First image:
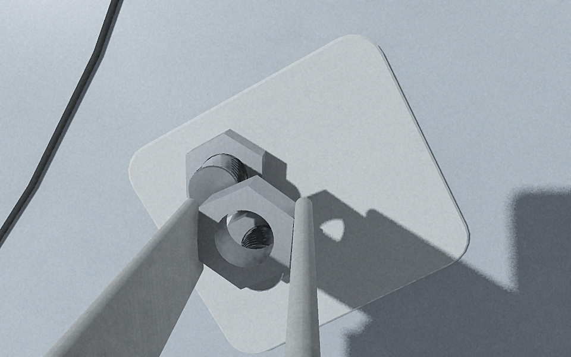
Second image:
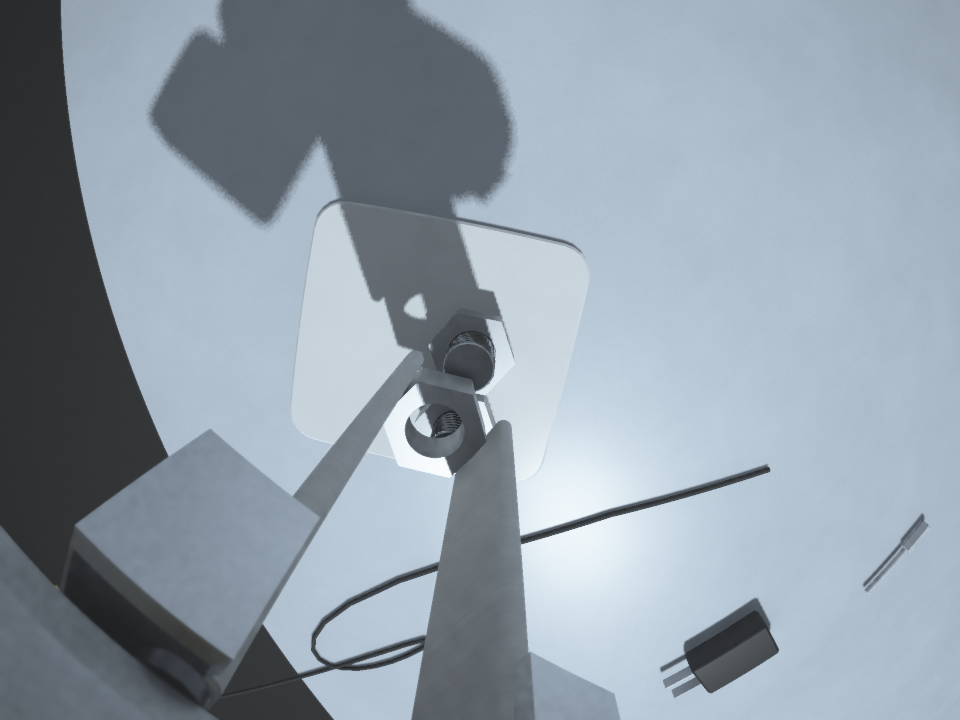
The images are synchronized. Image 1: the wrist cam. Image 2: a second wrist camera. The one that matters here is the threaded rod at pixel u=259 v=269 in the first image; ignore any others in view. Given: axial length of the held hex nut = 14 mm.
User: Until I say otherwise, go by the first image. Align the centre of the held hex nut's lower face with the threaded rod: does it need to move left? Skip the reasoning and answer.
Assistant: no

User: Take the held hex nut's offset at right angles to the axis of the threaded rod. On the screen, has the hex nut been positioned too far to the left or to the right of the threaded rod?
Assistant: It has been positioned too far to the left.

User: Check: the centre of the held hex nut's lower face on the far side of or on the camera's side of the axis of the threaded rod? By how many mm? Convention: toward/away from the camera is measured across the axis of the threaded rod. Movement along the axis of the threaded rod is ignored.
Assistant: 15.1 mm to the camera's side

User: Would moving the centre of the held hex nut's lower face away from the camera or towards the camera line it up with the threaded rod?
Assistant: away

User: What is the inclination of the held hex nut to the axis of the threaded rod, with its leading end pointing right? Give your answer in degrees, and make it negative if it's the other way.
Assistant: 5

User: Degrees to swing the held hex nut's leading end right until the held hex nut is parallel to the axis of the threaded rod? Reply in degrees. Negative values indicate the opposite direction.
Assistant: -5

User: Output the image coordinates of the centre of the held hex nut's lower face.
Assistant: (253, 223)

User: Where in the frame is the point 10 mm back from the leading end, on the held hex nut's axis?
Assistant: (246, 234)

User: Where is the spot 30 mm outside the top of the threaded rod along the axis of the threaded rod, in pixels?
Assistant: (248, 316)

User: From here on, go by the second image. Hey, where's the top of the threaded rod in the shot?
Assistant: (468, 368)

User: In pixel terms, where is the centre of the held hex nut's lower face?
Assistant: (436, 413)

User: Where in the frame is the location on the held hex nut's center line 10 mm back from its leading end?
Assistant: (435, 426)

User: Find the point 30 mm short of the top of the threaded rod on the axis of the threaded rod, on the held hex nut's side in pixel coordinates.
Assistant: (461, 397)

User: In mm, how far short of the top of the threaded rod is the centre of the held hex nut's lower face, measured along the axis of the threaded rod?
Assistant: 3.6 mm

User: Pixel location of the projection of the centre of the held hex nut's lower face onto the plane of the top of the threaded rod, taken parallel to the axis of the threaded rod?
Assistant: (437, 409)

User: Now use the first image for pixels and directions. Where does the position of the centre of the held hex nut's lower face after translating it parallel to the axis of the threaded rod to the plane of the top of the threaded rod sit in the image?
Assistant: (254, 219)
